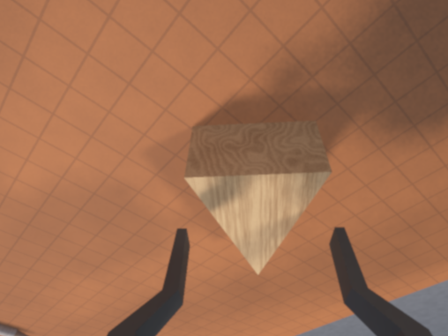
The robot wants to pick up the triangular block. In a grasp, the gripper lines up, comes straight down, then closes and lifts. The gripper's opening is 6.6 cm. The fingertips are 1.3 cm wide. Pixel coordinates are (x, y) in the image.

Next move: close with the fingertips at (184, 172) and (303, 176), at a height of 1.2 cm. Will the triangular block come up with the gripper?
Yes.
